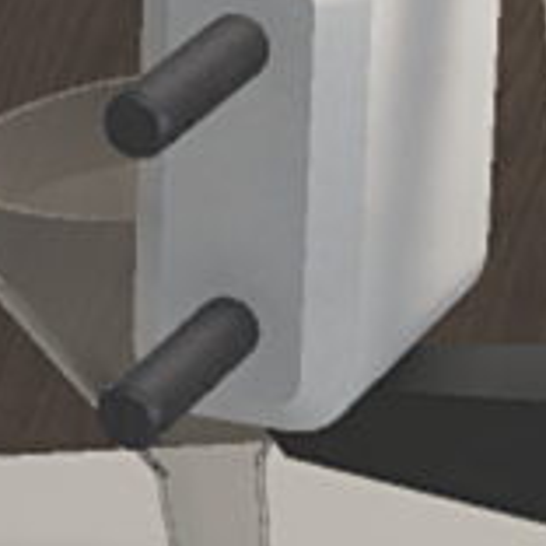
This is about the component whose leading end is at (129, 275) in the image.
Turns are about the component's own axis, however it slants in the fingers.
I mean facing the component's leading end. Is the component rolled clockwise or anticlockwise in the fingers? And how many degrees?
clockwise, 8 degrees
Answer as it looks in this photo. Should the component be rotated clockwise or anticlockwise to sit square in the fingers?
anticlockwise
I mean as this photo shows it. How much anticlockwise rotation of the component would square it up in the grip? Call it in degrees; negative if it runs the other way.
8
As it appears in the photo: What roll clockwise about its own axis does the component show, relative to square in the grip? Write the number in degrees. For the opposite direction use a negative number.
8
